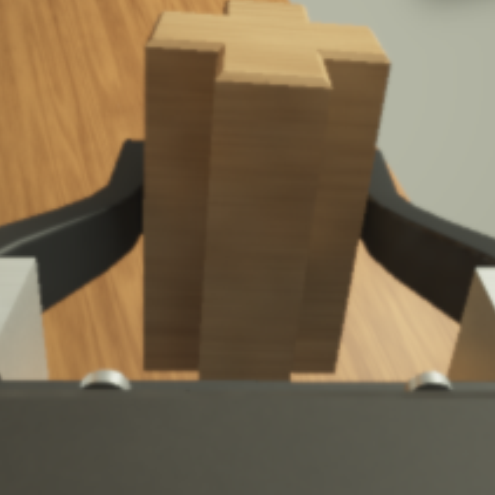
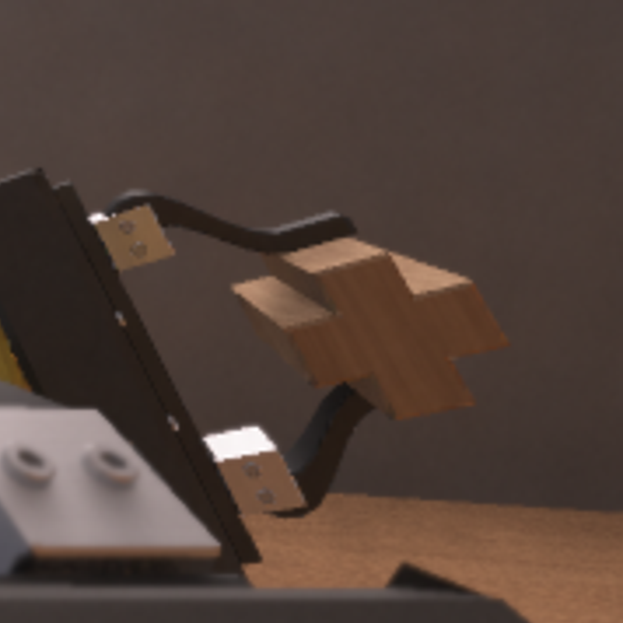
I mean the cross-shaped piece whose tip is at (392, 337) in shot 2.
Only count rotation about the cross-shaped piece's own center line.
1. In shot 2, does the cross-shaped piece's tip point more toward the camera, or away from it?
toward
